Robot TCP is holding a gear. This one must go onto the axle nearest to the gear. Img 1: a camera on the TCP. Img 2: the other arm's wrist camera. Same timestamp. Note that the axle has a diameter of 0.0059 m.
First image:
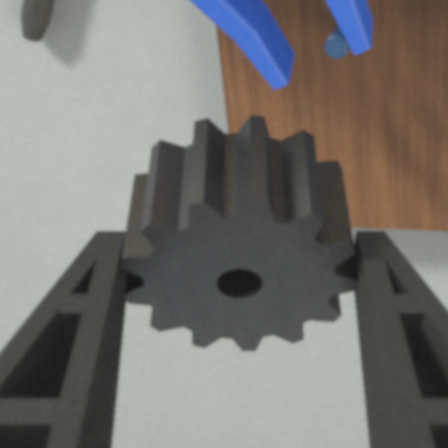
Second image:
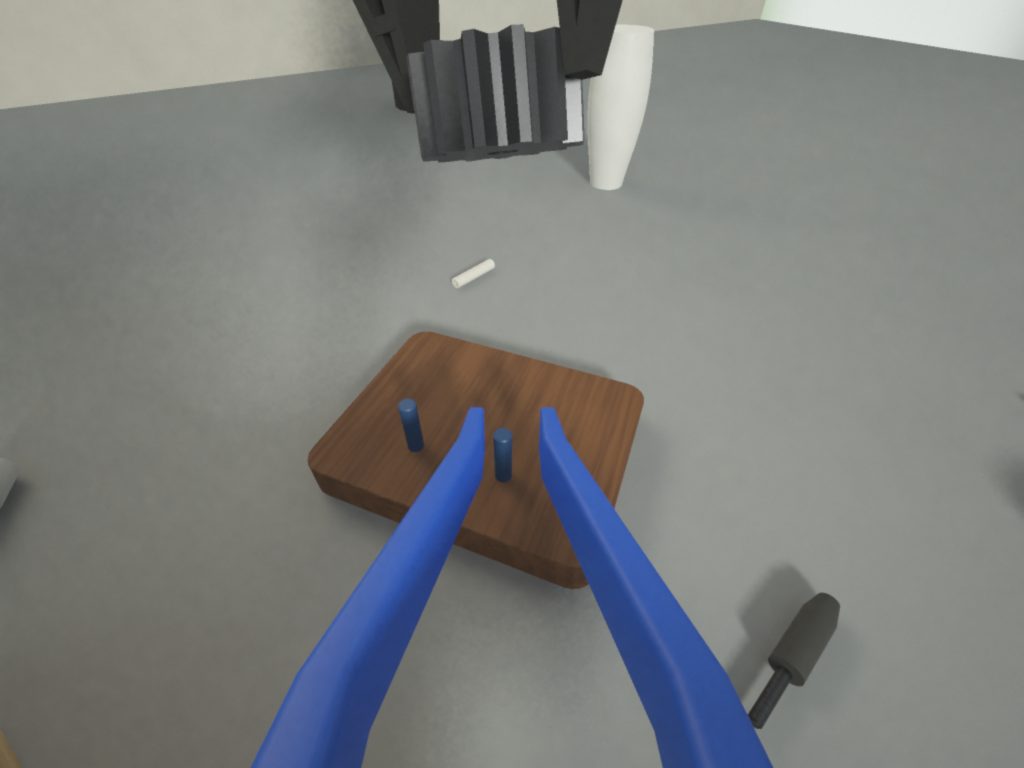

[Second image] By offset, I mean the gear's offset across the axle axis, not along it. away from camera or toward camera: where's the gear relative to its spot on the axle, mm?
away from camera, 1.3 mm
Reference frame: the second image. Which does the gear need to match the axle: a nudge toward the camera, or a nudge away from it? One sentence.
It needs a nudge toward the camera.
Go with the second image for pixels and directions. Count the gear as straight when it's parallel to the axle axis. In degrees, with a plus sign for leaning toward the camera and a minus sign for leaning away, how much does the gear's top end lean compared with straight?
-23°
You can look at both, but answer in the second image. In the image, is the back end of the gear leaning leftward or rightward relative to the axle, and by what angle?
Leftward, 5°
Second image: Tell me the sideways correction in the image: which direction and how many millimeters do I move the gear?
Left, 0.7 mm
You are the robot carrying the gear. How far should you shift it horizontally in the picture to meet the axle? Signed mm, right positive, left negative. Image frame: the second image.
-0.7 mm
